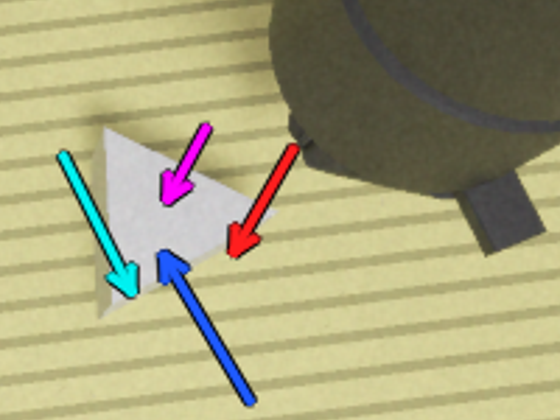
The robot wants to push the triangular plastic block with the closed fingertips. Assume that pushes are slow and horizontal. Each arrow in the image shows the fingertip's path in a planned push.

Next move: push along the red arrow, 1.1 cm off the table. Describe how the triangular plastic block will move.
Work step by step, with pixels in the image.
The push goes from (293, 148) to (234, 252).
In the image, it goes mostly down.
The center of mass is at (154, 226). Projected to the push's height, it's at (149, 232).
The push's line passes right of the center of mass.
Pushing down, right of the center of mass, turns it clockwise.
Answer: It slides, and turns clockwise by about 30° (seen from above).
